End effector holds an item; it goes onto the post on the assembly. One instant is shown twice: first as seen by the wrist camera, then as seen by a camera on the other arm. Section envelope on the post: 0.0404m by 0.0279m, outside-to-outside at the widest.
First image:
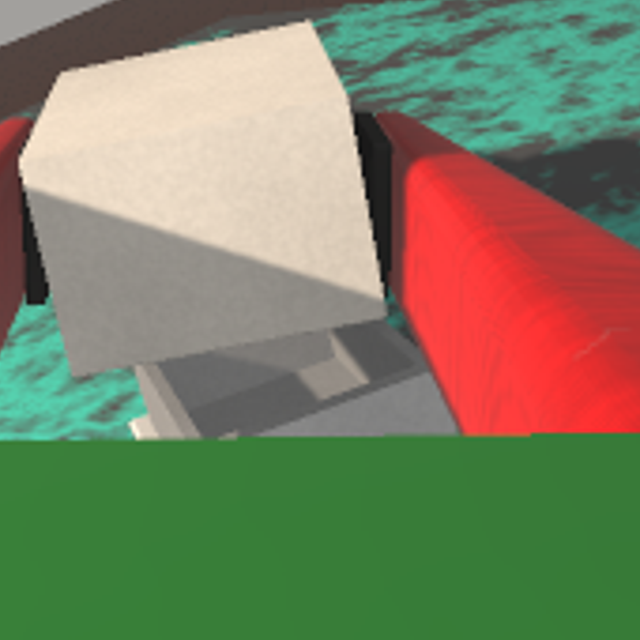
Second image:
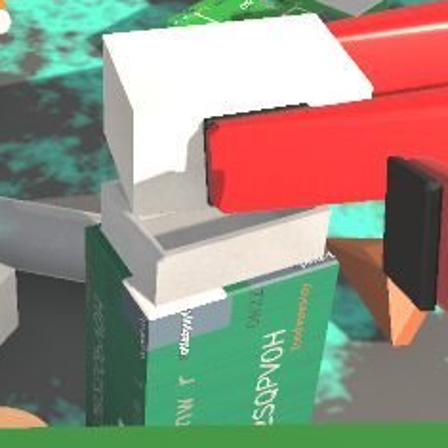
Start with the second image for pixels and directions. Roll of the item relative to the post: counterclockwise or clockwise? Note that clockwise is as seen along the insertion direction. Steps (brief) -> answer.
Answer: Across its bottom, its midline runs from (118,172) to (330,149)
Matched to the post, that would run from (126,186) to (318,136)
So it's rolled about 14° clockwise
Answer: clockwise
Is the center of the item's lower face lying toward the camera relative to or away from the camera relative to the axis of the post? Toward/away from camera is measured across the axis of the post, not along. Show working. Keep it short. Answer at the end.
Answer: The second image: bottom at (225,160), post at (213,196)
The first image: bottom at (223,275), post at (265,349)
Let g be the gap along the axis, d the offset away from the second image's camera, and s the offset to the right in the second image
s ≈ 1.7 mm
In the second image it looks 7.4 mm out along the axis: 0.8 g + 0.6 d = 7.4
In the first image it looks -2.3 mm across the axis (right is positive): 0.93 d - 0.36 s = -2.3
Solving: g = 10.6 mm, d = -1.8 mm
Answer: toward
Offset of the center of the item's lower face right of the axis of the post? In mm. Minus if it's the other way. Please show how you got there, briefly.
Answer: Bottom at (225,160), post at (213,196)
Gap along the axis ≈ 10.7 mm
Pushed straight on, it lands at (221,202)
Its miss has a component of 7.8 px right
Scale that way ≈ 4.74 px/mm
Offset = 7.8 / 4.74 = 1.6 mm
Answer: 1.6
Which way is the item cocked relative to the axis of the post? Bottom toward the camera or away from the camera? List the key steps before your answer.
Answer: If it were straight, the item would be seen about 55° from end-on
It's seen about 58° from end-on
Its rear end leans 58 - 55 = 3° away from the camera, so its bottom points toward the camera
Answer: toward
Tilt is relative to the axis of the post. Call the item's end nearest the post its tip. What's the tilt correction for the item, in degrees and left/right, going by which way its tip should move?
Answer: 2° left
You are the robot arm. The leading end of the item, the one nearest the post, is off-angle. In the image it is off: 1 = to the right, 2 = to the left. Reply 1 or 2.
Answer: 1
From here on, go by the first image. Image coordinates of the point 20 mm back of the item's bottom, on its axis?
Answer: (188,110)
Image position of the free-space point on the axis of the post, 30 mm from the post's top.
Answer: (198,111)
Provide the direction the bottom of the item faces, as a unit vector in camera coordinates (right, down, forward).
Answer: [0.21, 0.94, 0.28]
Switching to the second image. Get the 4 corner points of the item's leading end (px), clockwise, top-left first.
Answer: (103,133), (305,111), (358,191), (133,217)
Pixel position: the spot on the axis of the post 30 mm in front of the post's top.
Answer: (224,74)
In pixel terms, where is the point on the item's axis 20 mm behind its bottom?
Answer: (230,74)
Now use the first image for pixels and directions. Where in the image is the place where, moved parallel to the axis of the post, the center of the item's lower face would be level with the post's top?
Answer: (247,357)
